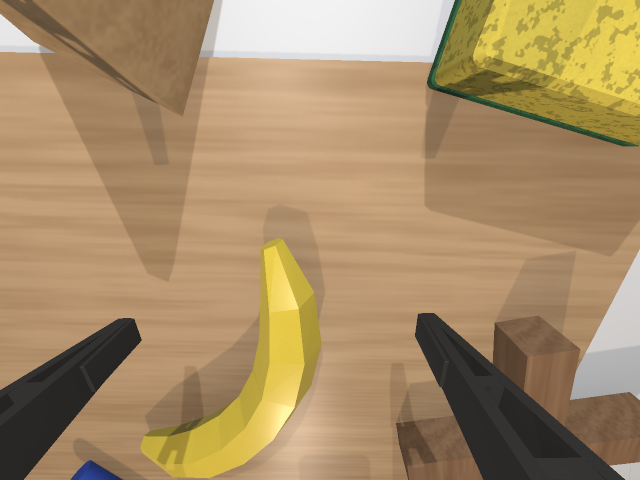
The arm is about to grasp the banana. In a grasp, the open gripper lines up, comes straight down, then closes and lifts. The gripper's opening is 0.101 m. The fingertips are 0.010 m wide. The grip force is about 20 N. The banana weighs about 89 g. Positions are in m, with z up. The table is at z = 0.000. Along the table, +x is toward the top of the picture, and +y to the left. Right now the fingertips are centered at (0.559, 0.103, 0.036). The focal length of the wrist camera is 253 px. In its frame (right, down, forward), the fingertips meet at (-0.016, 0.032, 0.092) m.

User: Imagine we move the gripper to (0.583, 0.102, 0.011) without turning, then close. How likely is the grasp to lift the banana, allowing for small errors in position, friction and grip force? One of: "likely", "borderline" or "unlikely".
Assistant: unlikely

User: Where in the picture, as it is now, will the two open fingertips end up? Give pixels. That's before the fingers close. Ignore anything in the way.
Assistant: (164, 243) and (403, 238)
